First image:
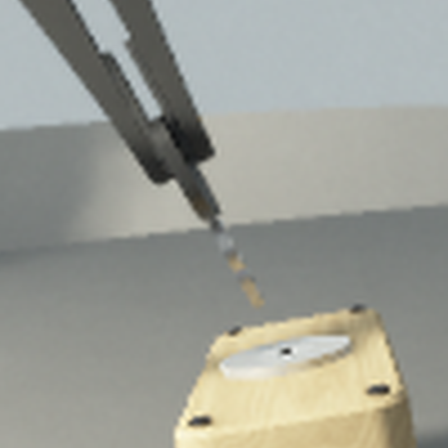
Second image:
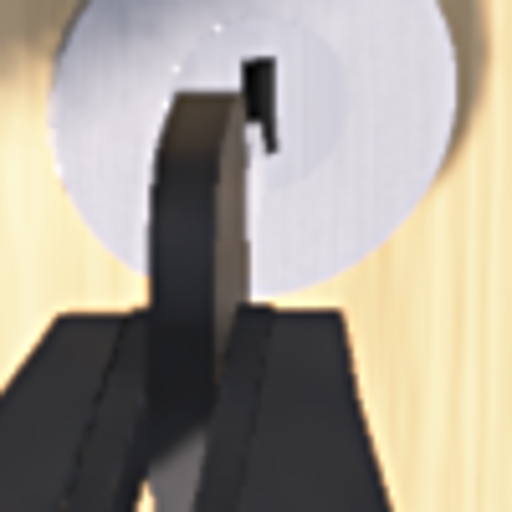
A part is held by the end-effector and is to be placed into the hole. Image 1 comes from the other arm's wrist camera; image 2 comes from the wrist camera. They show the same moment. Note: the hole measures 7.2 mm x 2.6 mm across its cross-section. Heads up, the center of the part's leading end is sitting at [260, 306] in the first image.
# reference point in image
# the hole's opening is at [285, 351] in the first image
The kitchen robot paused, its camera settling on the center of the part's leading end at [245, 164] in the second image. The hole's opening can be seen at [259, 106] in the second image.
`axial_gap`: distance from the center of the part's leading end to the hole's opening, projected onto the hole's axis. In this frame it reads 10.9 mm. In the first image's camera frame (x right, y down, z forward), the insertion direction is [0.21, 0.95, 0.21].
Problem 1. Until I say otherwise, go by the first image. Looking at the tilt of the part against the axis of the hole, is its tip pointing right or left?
Right

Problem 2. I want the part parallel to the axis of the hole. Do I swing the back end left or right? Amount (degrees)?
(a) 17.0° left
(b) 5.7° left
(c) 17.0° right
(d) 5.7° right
c

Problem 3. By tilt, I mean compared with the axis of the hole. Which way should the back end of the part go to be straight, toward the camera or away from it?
Toward the camera, by 5.9°.

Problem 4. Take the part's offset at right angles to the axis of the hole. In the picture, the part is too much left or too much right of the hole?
Too much left

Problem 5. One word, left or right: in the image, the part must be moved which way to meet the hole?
right
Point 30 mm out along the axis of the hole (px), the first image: [259, 216]
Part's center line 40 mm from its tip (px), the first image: [172, 145]
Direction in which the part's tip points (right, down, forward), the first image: [0.48, 0.88, 0.07]
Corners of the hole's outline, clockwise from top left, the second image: [240, 58], [277, 55], [277, 153], [241, 157]
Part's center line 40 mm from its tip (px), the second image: [194, 376]
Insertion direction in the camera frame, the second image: [-0.32, -0.24, 0.91]
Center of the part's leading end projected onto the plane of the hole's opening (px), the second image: [208, 112]
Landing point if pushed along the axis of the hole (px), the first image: [269, 354]

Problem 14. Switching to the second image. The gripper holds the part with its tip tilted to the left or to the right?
The tip is tilted to the right.

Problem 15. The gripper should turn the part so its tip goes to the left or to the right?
So the tip goes to the left.

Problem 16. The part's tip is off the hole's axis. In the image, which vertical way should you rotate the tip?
Up

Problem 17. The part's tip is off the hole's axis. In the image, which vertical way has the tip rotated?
Down
